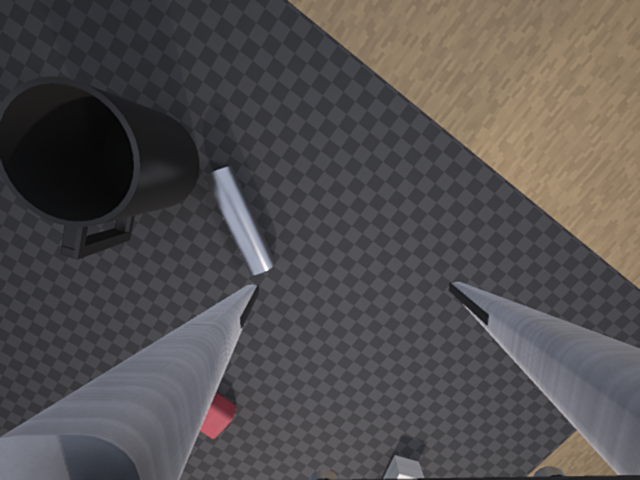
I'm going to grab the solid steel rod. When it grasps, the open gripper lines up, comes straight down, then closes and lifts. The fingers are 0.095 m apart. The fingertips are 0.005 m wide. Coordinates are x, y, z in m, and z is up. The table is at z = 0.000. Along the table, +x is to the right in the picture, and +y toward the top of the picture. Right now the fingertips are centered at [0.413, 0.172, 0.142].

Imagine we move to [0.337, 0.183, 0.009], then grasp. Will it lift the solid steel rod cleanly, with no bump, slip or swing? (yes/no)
yes

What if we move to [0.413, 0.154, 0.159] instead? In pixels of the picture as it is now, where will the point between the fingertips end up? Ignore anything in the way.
[357, 338]

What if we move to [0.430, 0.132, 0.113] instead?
[373, 329]

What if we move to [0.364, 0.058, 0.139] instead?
[265, 466]

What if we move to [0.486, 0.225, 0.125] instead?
[494, 177]
